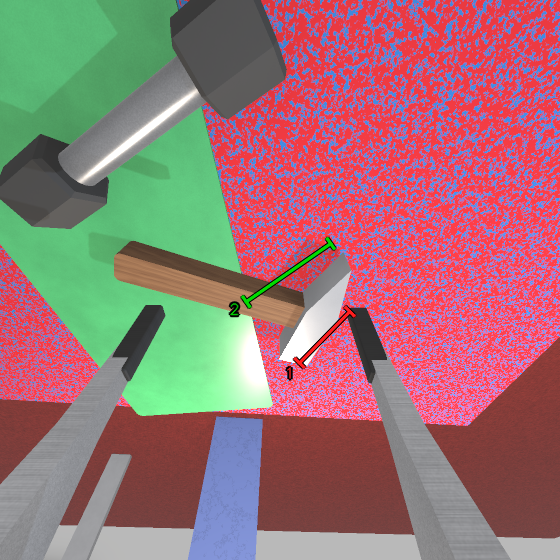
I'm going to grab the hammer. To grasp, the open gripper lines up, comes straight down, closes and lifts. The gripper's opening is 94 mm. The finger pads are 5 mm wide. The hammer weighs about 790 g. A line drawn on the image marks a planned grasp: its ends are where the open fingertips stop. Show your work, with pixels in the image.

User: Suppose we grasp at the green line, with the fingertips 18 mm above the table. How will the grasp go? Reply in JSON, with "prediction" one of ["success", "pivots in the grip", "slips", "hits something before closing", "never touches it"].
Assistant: Open fingertips: (246, 301) and (330, 243)
Way in: a finger hits the hammer at (236, 307).
Answer: {"prediction": "hits something before closing"}
